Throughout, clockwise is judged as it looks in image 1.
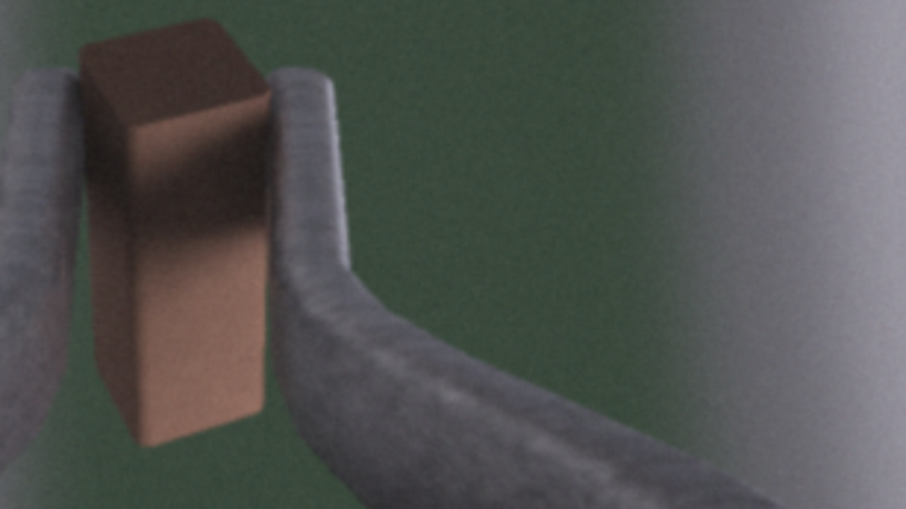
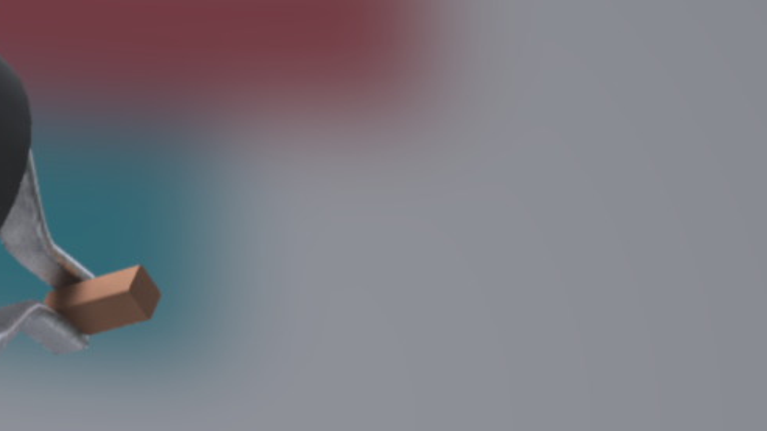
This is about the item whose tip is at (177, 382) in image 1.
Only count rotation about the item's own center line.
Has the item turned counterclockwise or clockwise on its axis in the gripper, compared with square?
Counterclockwise
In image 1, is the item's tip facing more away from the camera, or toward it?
Away
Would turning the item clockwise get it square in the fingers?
Yes
